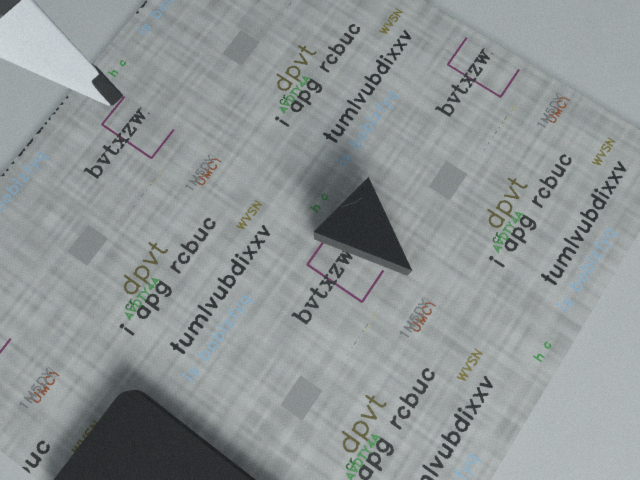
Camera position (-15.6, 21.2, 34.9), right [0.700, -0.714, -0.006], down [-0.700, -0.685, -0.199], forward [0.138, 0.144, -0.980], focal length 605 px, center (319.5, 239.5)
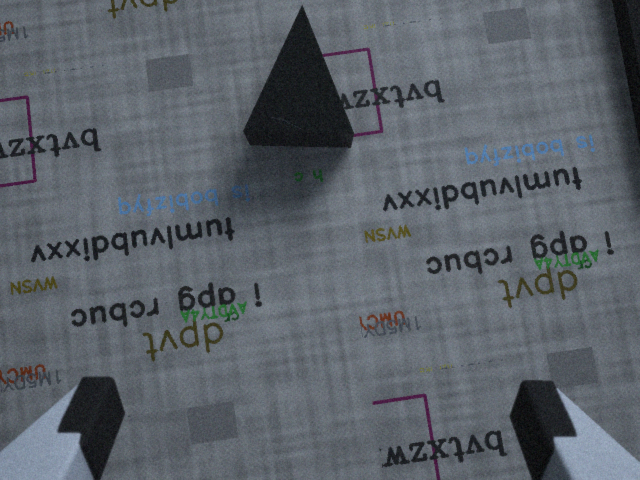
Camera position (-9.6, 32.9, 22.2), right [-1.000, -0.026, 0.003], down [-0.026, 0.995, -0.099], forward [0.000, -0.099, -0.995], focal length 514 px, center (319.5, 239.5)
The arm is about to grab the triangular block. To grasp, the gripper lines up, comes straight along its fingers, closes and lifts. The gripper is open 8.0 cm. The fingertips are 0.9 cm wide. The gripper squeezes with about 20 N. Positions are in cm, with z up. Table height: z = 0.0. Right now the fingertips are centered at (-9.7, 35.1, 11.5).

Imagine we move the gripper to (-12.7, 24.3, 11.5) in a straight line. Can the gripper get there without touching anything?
Yes
